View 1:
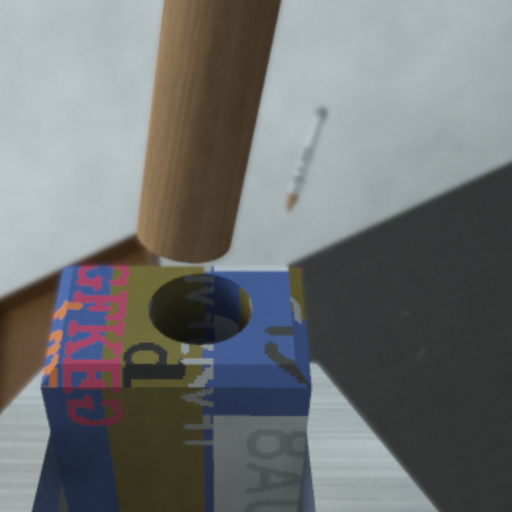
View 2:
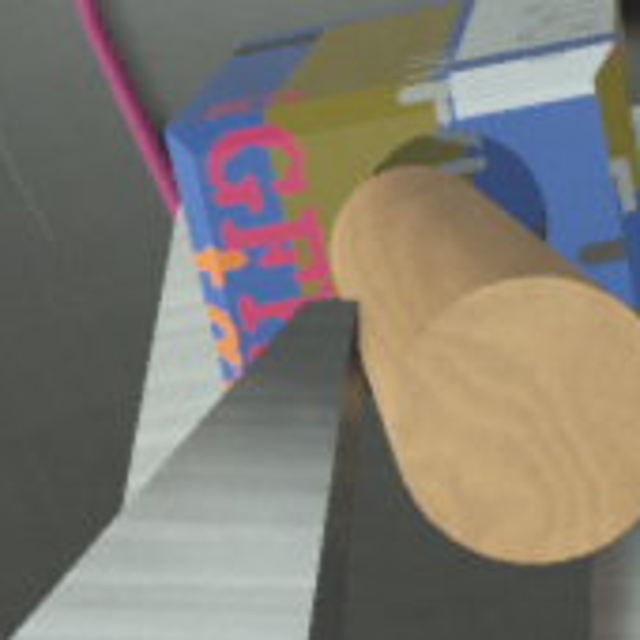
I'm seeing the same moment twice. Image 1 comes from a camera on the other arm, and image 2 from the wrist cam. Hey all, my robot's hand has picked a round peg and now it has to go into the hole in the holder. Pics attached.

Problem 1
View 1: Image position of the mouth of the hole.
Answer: (200, 307)
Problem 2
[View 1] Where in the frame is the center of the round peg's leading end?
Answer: (184, 235)
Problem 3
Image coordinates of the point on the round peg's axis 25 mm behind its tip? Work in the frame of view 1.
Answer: (213, 53)
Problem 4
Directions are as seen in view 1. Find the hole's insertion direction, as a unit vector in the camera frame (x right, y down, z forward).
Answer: [0.01, 0.68, 0.74]
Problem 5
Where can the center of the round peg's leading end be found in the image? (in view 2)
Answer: (415, 251)
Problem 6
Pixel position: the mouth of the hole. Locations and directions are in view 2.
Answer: (453, 222)
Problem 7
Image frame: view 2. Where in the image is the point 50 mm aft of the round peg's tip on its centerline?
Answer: (477, 337)
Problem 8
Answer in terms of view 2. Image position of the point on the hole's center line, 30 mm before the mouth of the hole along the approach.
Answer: (428, 317)
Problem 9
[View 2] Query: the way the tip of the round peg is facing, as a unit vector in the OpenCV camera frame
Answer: [-0.12, -0.13, 0.99]
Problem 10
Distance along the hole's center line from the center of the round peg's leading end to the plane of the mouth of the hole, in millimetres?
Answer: 12.3 mm
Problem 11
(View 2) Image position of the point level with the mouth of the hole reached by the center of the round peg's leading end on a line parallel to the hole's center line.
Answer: (426, 216)
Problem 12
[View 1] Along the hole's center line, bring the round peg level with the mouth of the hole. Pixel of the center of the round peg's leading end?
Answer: (186, 303)
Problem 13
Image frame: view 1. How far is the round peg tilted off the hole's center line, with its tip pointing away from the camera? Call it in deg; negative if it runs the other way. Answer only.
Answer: -5
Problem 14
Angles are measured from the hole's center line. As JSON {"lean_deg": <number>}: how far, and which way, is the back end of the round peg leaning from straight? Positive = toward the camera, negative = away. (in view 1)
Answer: {"lean_deg": -5}
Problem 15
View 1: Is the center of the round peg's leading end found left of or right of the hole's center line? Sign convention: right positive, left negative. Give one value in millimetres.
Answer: -2.0
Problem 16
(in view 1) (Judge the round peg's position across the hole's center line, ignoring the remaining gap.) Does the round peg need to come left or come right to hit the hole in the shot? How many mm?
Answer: Right, 2.0 mm
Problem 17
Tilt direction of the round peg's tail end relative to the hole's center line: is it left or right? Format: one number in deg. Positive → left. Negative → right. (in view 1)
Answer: -10
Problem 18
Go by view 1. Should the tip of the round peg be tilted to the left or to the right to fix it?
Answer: The tip should be tilted to the right.
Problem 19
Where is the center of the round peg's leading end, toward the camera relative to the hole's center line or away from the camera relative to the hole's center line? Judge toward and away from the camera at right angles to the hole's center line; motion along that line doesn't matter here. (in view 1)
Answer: Away
